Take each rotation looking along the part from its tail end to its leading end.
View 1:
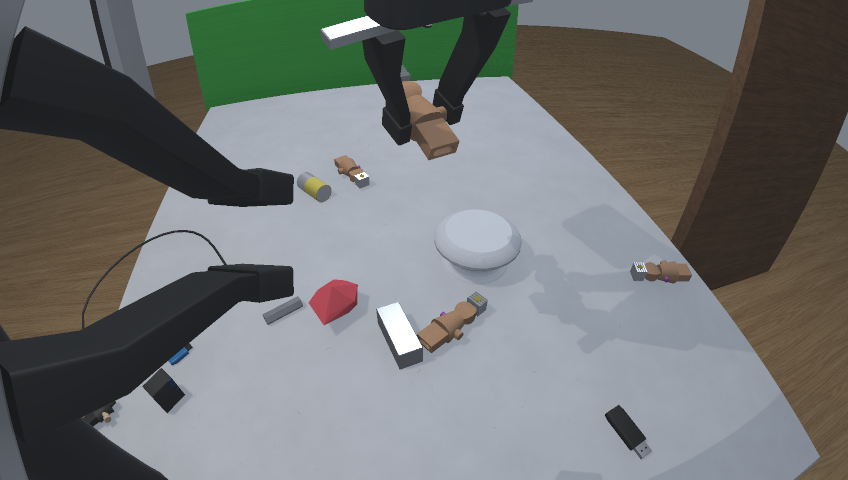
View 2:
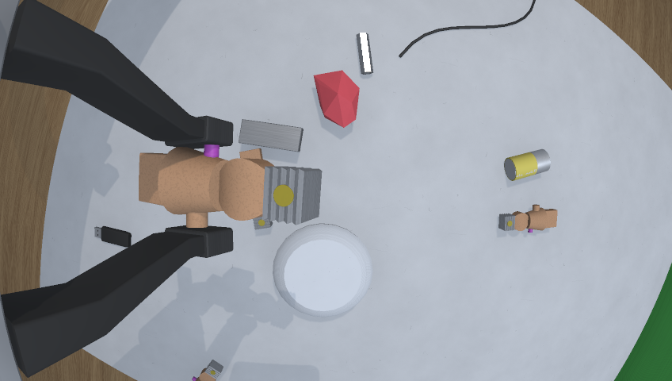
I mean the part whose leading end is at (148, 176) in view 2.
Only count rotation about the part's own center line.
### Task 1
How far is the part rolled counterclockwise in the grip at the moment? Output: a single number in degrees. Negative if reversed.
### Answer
+3
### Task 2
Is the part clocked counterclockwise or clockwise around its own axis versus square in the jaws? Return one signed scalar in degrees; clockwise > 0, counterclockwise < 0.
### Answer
-3
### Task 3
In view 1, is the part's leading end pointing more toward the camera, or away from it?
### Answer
Toward
